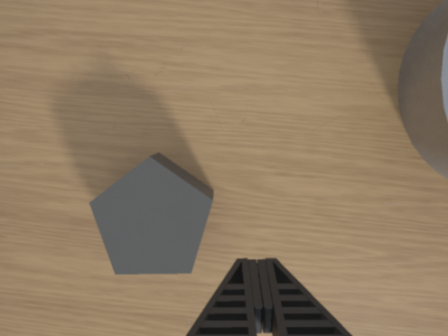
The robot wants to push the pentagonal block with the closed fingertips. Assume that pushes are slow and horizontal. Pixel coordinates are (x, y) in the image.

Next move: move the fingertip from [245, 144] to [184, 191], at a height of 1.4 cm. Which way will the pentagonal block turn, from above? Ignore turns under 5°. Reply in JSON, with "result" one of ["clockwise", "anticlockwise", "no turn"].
{"result": "no turn"}
